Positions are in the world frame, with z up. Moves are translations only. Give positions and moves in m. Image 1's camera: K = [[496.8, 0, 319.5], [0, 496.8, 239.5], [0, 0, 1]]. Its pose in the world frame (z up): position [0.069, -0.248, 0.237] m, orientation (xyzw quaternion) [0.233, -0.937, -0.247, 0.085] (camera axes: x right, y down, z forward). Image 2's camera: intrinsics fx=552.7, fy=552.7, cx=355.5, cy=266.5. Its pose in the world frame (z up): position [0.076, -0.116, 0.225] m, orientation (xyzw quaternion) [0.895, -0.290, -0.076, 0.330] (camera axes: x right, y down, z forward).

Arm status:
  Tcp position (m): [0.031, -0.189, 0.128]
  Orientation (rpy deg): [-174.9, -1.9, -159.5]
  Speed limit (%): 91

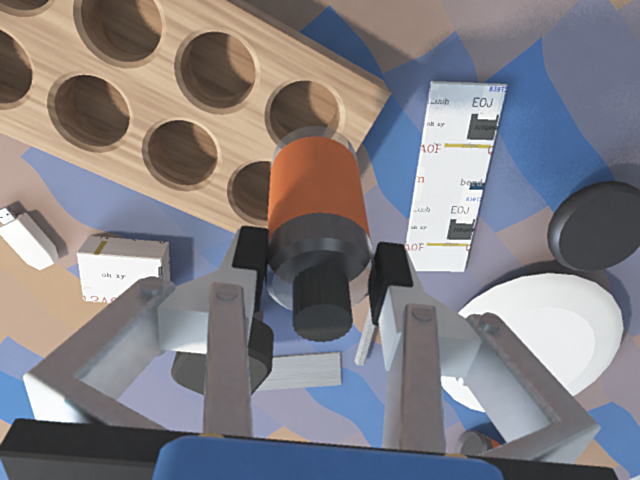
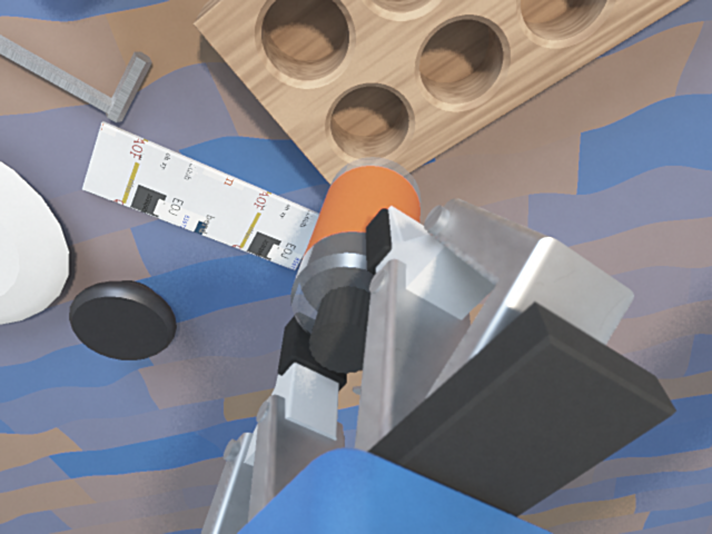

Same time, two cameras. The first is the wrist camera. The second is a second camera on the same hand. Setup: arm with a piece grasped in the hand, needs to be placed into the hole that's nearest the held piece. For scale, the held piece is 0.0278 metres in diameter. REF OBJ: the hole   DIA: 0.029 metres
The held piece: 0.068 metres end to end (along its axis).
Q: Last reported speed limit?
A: 91%
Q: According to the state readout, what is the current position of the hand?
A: [0.031, -0.189, 0.128]
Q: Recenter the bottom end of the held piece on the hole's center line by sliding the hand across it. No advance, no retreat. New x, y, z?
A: [0.033, -0.189, 0.128]
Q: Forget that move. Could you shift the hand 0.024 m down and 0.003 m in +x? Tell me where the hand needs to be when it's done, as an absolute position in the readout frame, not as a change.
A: [0.034, -0.189, 0.104]
